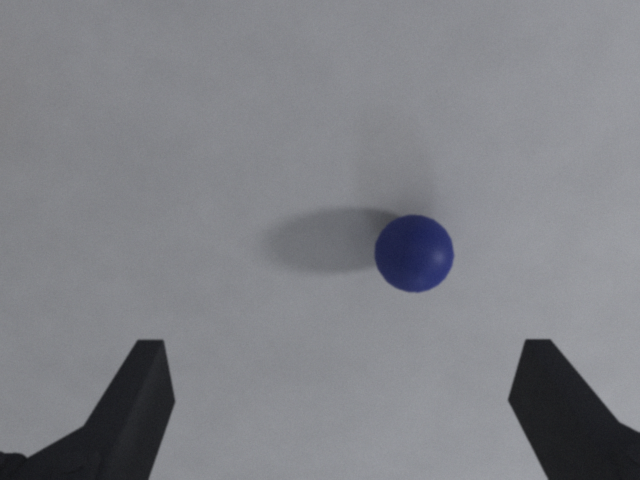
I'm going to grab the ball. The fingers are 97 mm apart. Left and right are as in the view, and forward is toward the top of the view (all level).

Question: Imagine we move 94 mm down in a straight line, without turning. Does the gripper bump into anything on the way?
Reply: Yes
